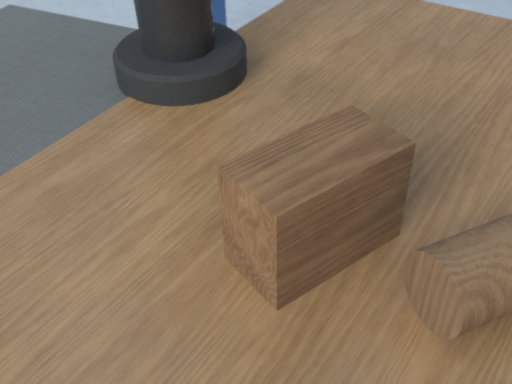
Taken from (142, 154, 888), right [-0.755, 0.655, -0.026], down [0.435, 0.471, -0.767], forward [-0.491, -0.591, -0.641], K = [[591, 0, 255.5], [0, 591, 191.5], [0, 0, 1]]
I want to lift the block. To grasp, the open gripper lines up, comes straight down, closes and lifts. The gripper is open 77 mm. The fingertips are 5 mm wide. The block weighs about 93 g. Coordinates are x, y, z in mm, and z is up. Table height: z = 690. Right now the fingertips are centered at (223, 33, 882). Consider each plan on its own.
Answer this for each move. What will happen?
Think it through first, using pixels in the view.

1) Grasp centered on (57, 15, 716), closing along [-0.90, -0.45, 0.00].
Open fingertips: (148, 342) and (238, 206)
Their height above the table: 26 mm
Way in: a finger hits the block at (243, 154).
Answer: A finger hits the block on the way in.

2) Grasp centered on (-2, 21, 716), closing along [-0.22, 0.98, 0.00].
Open fingertips: (244, 175) and (394, 242)
Their height above the table: 26 mm
Way in: clear.
The fingers overlap it by 27 mm from their tips.
Width at the pads: 41 mm
Once gripped, the pads press on it about 15° from head-on.
Weight: about 93 g
Center of mass: (315, 203), 2 mm horizontally from the middle of where it's gripped
The pads can hold that.
Answer: It's held firmly, and lifts cleanly.

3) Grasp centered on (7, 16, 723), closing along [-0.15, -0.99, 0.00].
Open fingertips: (244, 154) and (347, 252)
Their height above the table: 33 mm
Way in: clear.
The fingers overlap it by 20 mm from their tips.
Width at the pads: 38 mm
Once gripped, the pads press on it head-on.
Weight: about 93 g
Center of mass: (315, 203), 11 mm horizontally from the middle of where it's gripped
The pads can hold that.
Answer: It's held firmly, and lifts cleanly.

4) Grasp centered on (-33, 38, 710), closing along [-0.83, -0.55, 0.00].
Open fingertips: (380, 266) and (397, 156)
Their height above the table: 20 mm
Way in: clear.
The fingers overlap it by 33 mm from their tips.
They meet a corner or a slope.
That's too steep for friction to hold.
Answer: It slips out as the fingers close.

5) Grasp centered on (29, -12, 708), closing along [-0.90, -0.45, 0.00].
Open fingertips: (173, 274) and (247, 167)
Their height above the table: 18 mm
Way in: clear.
Between the pads: nothing. They close 5 mm to the side of it.
Answer: The fingers miss it, and close on air.

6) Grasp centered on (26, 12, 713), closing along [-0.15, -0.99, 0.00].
Open fingertips: (210, 184) and (307, 290)
Their height above the table: 23 mm
Way in: clear.
The fingers overlap it by 31 mm from their tips.
Width at the pads: 38 mm
Once gripped, the pads press on it head-on.
Weight: about 93 g
Center of mass: (315, 203), 30 mm horizontally from the middle of where it's gripped
The pads can hold that.
Answer: It's held firmly, and lifts cleanly.
